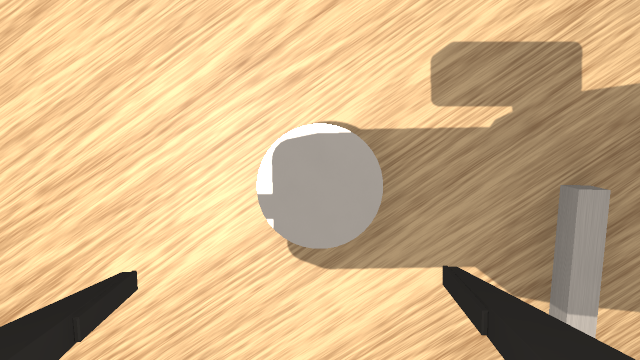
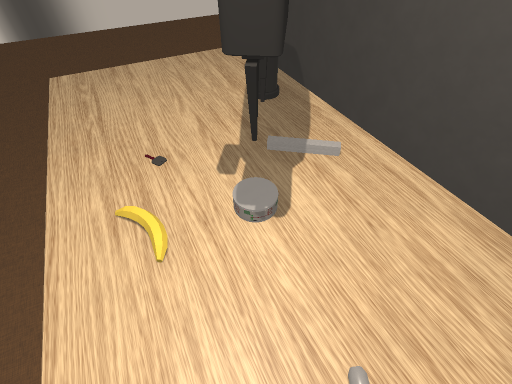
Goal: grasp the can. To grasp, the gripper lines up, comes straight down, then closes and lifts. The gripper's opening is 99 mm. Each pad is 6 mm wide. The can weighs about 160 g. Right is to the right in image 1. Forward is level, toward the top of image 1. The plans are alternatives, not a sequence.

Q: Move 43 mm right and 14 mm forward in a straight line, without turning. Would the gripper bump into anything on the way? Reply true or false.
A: false

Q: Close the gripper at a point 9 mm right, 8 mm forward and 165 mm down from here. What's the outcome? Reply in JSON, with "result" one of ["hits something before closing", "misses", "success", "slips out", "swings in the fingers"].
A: {"result": "success"}

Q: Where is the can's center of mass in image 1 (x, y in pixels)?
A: [319, 183]
